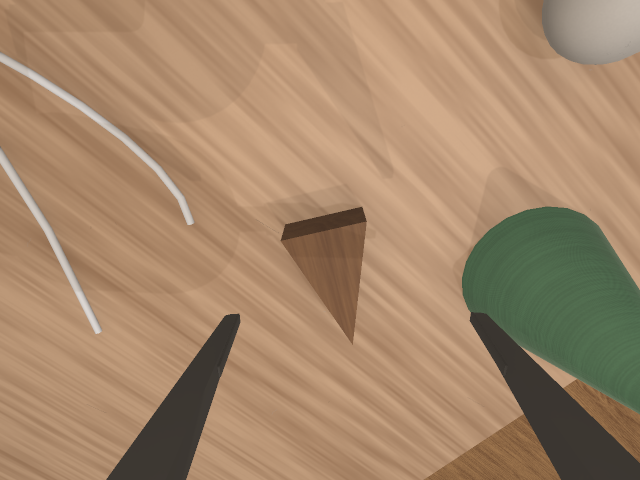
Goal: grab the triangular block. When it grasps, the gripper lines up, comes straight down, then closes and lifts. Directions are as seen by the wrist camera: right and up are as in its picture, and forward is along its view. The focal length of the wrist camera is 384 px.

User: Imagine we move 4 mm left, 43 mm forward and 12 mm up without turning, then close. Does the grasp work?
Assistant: No

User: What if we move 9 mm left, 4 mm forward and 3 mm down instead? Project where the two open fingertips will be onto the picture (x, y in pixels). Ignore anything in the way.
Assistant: [219, 322] and [443, 321]

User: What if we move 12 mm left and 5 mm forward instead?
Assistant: [212, 315] and [434, 313]

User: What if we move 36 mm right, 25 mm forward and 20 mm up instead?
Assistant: [333, 262] and [530, 260]

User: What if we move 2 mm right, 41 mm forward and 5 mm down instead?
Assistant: [261, 311] and [440, 310]

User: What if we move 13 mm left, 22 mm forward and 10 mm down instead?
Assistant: [221, 330] and [420, 329]

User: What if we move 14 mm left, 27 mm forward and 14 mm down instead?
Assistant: [221, 337] and [415, 335]

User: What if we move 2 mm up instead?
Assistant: [240, 313] and [470, 311]

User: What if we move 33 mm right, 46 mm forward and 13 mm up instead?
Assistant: [326, 272] and [500, 271]
